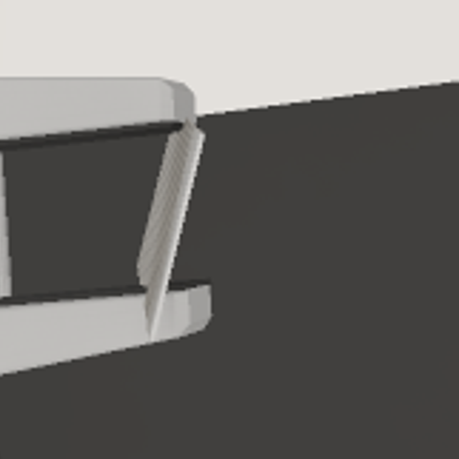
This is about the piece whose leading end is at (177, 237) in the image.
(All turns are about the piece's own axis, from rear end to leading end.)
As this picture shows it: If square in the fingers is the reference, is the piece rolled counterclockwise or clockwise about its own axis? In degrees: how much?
18 deg clockwise
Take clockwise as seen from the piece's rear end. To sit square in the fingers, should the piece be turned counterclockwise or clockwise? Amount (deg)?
18 deg clockwise
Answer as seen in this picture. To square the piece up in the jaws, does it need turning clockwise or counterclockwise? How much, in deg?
18 deg counterclockwise
